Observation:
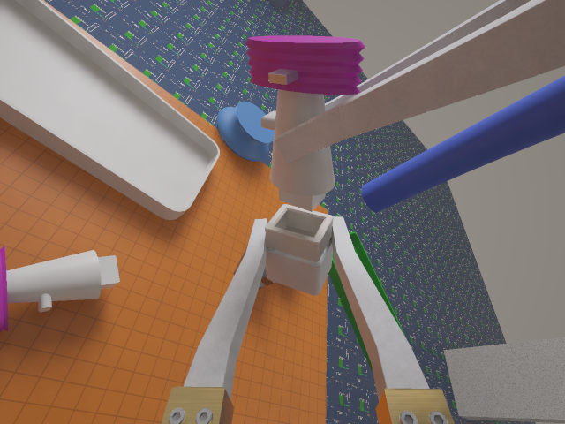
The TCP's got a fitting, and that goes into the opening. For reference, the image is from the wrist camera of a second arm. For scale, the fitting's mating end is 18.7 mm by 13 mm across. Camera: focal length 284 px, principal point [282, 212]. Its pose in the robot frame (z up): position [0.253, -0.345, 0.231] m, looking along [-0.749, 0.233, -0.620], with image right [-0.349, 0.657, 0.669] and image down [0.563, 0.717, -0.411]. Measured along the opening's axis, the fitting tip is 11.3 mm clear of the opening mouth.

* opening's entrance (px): [299, 221]
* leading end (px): [302, 199]
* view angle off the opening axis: 52°
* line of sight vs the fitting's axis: 54°
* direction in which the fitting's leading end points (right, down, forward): [0.06, 0.78, 0.62]
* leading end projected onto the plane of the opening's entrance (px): [301, 217]
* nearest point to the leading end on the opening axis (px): [299, 203]
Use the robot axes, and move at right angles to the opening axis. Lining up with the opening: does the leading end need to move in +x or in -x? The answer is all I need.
+x
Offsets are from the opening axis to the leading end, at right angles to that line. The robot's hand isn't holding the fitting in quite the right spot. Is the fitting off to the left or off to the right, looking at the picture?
It's off to the right.
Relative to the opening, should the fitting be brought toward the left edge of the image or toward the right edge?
It should be brought toward the left edge.
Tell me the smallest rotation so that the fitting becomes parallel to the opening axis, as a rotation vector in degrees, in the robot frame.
[0, -2, -2]
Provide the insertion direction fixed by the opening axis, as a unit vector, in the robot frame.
[0.00, 0.74, -0.67]
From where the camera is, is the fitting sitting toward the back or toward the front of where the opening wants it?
back
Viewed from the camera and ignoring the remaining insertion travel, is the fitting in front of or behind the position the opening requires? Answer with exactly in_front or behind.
behind
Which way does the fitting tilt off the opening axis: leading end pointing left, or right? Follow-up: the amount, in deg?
1° right
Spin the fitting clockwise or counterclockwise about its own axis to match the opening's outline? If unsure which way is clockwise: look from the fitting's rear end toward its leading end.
counterclockwise
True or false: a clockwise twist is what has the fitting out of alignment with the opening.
True
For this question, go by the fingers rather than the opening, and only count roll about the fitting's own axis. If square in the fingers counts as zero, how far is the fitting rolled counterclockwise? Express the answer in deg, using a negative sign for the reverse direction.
-13
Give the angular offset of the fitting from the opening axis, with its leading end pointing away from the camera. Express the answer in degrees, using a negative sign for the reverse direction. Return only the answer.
2
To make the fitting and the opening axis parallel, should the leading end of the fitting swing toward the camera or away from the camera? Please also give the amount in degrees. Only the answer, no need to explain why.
2° toward
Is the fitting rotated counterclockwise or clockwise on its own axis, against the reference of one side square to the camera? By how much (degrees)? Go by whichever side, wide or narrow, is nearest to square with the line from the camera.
32° clockwise
